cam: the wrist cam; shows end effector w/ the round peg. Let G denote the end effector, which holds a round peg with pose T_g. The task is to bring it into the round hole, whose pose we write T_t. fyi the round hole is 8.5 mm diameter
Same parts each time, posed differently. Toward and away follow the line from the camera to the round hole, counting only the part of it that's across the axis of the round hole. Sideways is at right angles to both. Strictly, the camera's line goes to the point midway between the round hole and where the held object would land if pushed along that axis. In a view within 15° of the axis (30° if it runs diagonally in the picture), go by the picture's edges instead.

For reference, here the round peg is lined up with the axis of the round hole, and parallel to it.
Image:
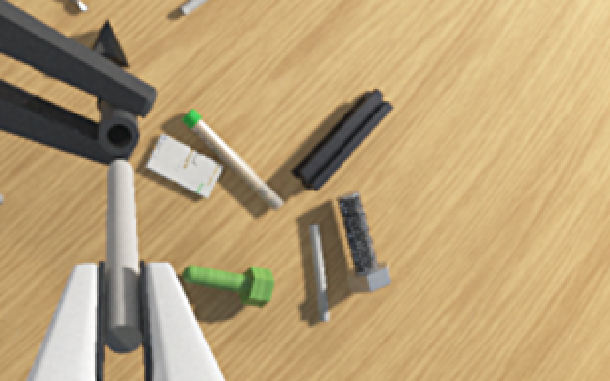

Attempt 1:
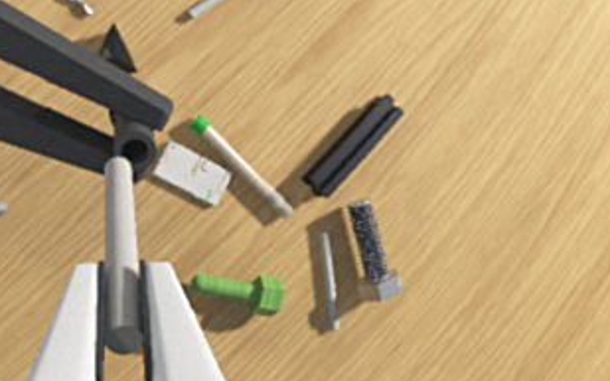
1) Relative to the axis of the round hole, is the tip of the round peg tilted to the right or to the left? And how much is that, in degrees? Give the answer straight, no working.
0 deg
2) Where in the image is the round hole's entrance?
(134, 151)

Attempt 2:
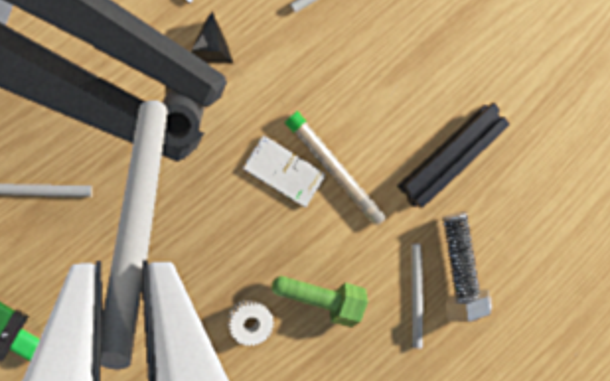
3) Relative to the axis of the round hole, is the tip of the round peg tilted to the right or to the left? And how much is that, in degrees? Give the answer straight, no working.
Left, 9 deg
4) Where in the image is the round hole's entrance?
(176, 125)

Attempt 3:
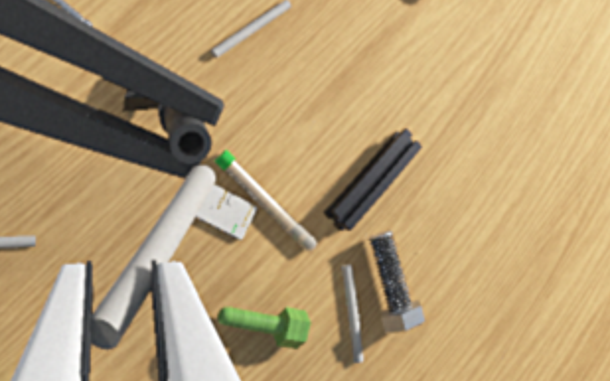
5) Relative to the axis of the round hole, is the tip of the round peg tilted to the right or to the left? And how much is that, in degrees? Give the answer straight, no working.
Right, 22 deg
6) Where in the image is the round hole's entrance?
(191, 143)

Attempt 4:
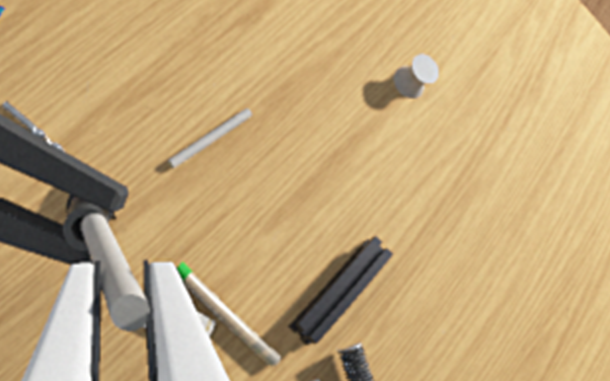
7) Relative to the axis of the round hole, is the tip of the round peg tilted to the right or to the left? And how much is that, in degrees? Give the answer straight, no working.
Left, 7 deg
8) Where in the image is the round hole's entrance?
(85, 229)

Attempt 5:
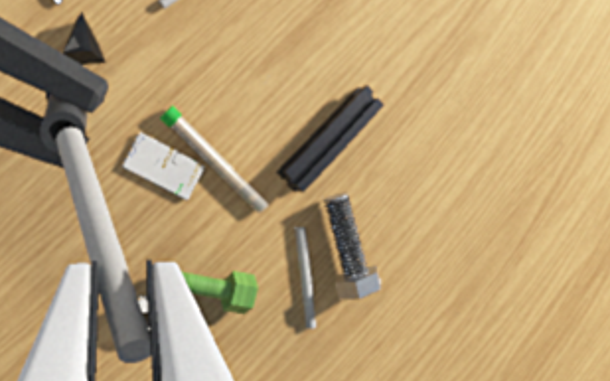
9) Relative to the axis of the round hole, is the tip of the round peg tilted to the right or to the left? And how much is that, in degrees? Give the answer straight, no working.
Left, 14 deg
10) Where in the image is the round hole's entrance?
(62, 132)

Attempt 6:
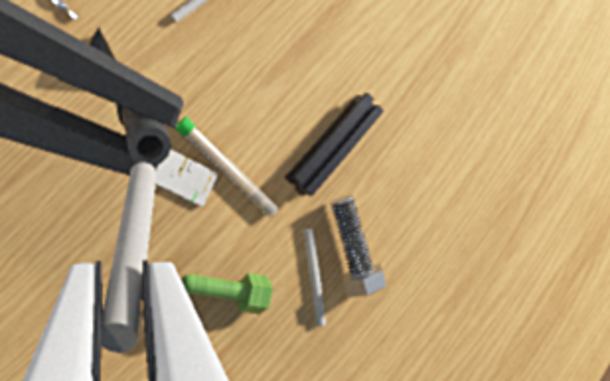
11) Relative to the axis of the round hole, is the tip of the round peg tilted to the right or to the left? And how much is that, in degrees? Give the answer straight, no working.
Right, 9 deg
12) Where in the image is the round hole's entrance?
(150, 147)

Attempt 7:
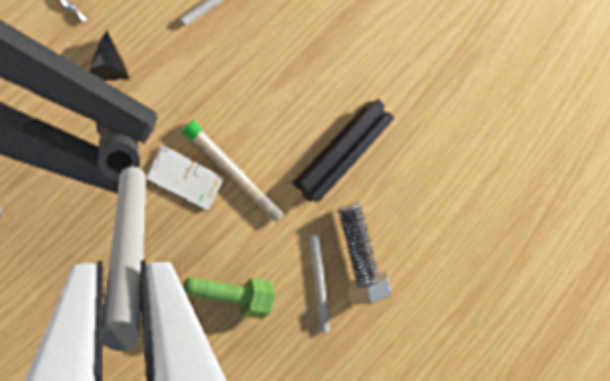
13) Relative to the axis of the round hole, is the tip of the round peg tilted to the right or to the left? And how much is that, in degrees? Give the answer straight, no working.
Right, 3 deg
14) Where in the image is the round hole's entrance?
(119, 162)
